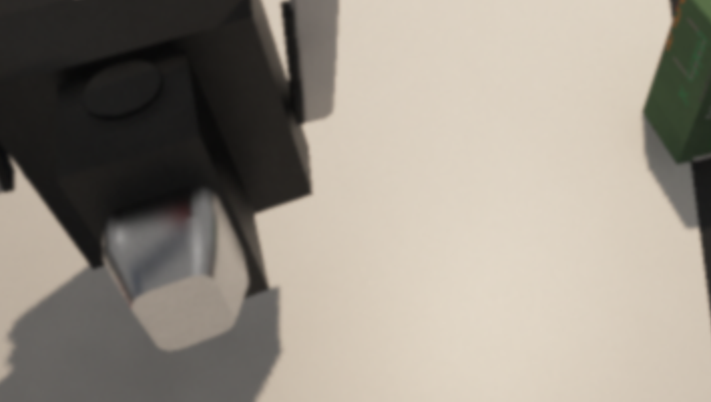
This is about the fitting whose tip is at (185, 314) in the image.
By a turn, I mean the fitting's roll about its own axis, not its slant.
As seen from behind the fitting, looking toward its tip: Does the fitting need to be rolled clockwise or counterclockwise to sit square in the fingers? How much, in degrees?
8° counterclockwise
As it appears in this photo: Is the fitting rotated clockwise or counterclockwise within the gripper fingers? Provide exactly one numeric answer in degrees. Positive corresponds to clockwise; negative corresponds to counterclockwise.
-8
